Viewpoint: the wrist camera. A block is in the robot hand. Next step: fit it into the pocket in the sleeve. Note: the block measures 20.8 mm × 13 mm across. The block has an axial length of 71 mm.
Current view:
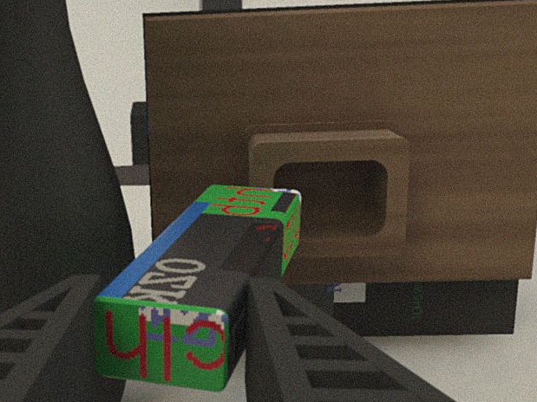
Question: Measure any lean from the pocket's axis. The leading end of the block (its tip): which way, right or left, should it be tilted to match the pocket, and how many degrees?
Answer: Left, 14.4°
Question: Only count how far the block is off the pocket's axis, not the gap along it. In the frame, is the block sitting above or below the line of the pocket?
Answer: Below
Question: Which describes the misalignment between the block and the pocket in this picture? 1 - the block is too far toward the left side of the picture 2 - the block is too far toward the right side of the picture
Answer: 1
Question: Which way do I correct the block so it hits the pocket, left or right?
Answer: right
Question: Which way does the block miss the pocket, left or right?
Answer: left
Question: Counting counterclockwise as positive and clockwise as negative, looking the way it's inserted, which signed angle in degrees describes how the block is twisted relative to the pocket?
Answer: -2.4°
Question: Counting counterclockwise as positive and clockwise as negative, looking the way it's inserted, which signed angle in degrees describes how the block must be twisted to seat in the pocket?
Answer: 2.4°
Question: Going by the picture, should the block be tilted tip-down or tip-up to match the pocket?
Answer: tip-down
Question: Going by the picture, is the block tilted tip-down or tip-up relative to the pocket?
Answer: tip-up
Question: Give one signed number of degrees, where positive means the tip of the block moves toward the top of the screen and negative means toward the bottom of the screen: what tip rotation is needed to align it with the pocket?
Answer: -4.0
